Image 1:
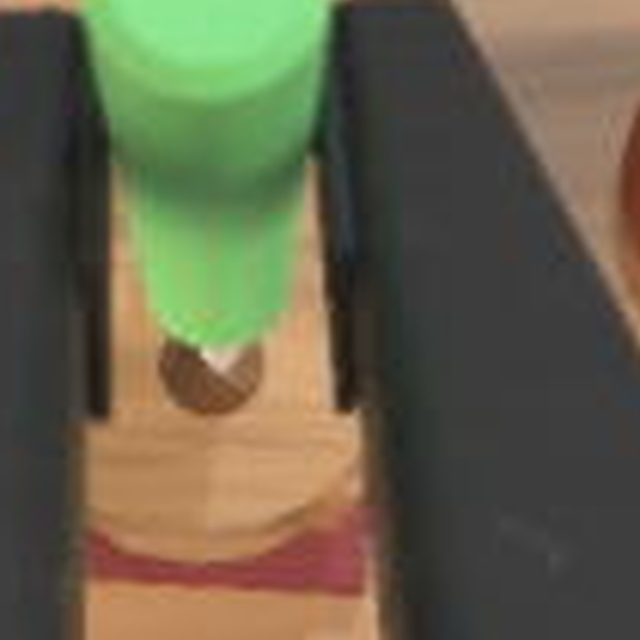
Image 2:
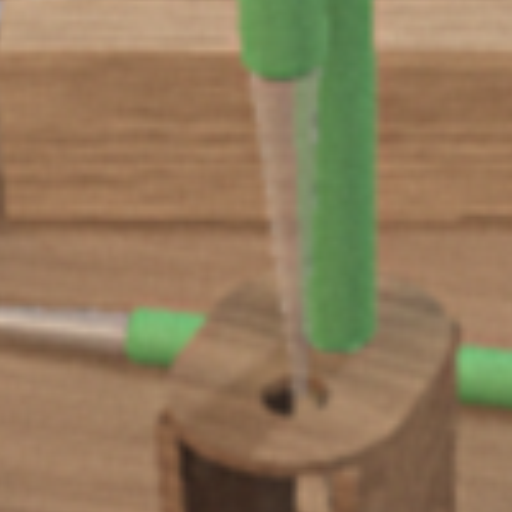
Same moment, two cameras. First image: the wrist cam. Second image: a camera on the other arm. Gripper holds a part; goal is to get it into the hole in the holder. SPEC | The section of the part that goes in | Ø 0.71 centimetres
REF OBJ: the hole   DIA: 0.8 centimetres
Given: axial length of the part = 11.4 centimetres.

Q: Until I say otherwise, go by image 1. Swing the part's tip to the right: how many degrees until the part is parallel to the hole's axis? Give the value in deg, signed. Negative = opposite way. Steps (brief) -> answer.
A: Tip at (221, 363)
50 mm back along its center line: (216, 258)
If it were straight, that would be at (225, 255)
The difference has a component of 8.2 px to the left
At about 17.52 px/mm, that's 8.2 / 17.52 = 0.5 mm
Its rear end leans asin(0.5 / 50) = 1° that way, so its tip points to the right
So: -1

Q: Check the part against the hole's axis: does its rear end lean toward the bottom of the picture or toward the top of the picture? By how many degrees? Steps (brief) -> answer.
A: Tip at (221, 363)
50 mm back along its center line: (216, 258)
If it were straight, that would be at (225, 255)
The difference has a component of 3.1 px toward the bottom of the picture
At about 17.41 px/mm, that's 3.1 / 17.41 = 0.2 mm
Its rear end leans asin(0.2 / 50) = 0° that way
So: 0°

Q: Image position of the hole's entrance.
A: (211, 363)

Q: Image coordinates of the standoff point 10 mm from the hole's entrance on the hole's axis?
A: (212, 346)

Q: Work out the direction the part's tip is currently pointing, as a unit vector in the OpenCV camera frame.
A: [0.04, 0.28, 0.96]

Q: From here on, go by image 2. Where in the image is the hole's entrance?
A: (294, 395)

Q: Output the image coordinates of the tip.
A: (300, 395)

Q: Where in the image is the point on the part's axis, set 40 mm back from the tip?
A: (285, 83)

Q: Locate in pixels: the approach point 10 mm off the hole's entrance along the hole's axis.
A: (292, 324)

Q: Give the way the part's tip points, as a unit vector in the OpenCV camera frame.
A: [0.05, 0.67, 0.74]

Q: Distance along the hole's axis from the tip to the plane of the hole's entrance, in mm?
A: 0.2 mm

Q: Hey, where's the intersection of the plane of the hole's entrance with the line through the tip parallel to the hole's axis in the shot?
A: (300, 396)

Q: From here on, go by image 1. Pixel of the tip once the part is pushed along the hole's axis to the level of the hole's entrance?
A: (221, 363)
